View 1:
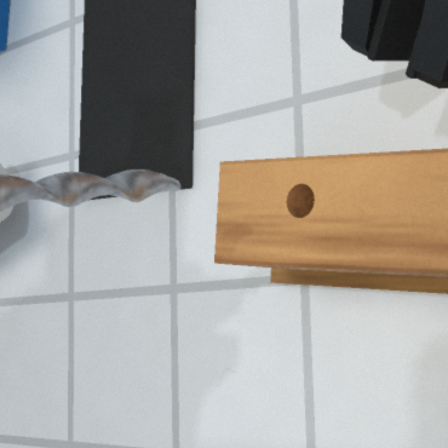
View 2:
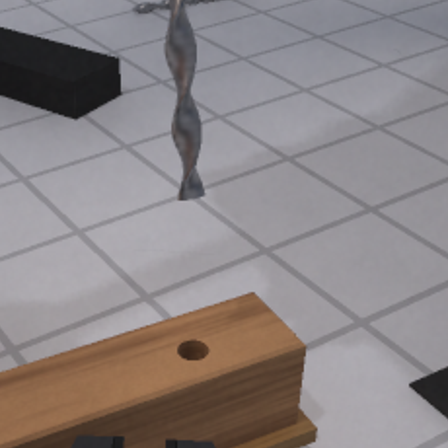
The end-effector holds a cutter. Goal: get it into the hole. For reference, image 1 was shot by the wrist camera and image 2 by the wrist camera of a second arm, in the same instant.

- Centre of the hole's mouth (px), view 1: (300, 200)
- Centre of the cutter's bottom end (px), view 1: (169, 184)
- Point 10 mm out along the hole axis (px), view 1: (265, 194)
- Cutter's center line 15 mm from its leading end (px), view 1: (95, 188)
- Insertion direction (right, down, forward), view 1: [0.69, 0.11, 0.71]
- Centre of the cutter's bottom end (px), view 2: (191, 196)
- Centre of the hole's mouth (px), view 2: (193, 350)
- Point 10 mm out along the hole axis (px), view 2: (193, 310)
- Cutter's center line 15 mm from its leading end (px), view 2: (185, 109)
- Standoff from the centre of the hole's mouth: 33.8 mm
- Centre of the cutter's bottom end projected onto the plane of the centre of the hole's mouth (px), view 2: (190, 347)
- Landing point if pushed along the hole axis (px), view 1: (300, 205)

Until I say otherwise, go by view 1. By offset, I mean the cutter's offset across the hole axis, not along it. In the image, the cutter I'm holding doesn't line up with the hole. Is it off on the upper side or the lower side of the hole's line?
lower

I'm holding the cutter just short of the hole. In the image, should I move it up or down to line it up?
up

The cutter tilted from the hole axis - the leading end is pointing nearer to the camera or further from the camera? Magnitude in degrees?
1° further

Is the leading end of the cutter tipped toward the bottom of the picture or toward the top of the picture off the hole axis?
Up

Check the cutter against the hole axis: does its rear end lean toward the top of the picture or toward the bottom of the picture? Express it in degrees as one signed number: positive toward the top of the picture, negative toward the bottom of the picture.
-9

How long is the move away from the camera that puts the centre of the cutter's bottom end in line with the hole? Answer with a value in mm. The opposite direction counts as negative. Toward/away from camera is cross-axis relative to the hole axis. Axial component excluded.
0.2

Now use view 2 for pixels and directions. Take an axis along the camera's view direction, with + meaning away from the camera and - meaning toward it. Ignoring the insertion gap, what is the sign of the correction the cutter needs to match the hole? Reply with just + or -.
-

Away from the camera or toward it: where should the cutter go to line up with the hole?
Toward it
